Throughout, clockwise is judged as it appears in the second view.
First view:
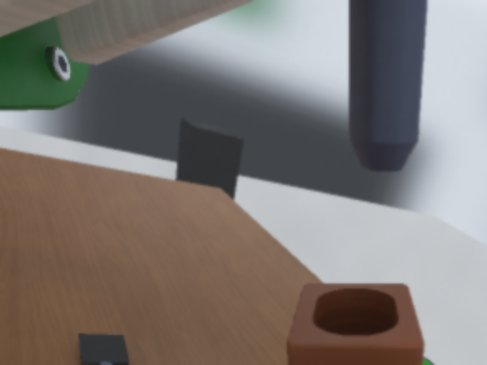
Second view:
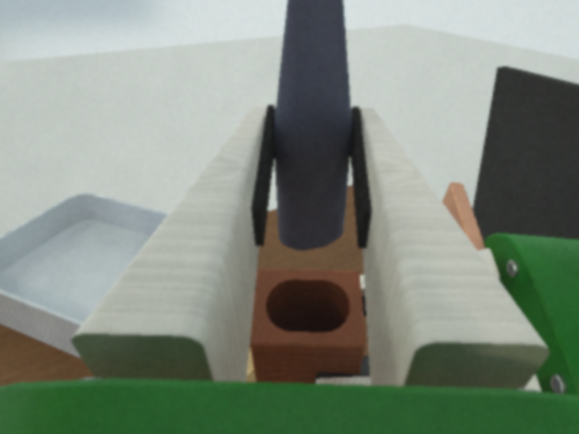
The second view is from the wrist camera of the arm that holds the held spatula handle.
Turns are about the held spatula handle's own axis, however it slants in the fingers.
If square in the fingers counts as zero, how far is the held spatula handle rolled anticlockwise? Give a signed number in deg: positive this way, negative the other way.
14
